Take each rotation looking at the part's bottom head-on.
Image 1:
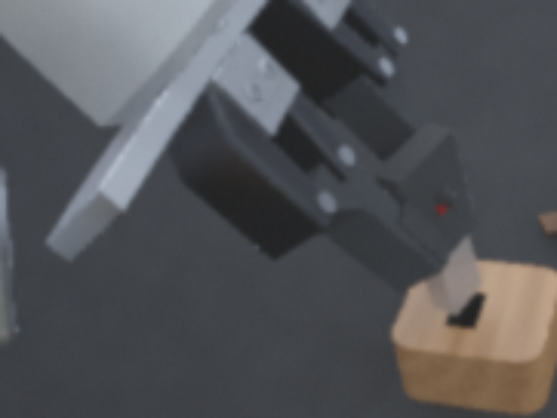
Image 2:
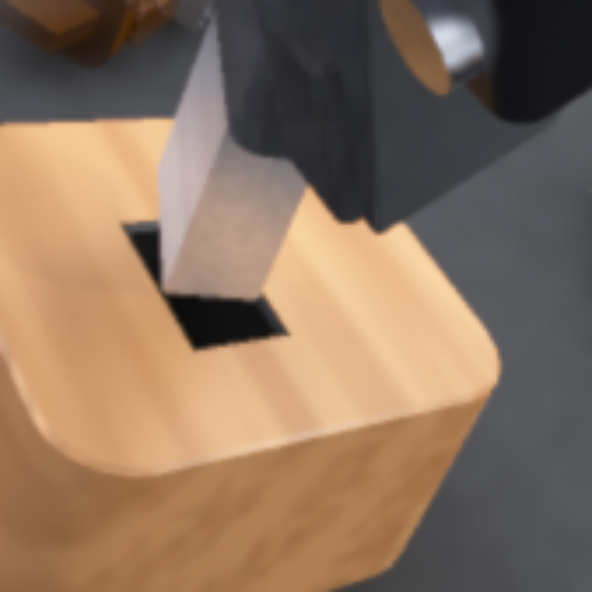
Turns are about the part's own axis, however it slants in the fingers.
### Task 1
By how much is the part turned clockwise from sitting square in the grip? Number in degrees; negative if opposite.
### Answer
-25.9
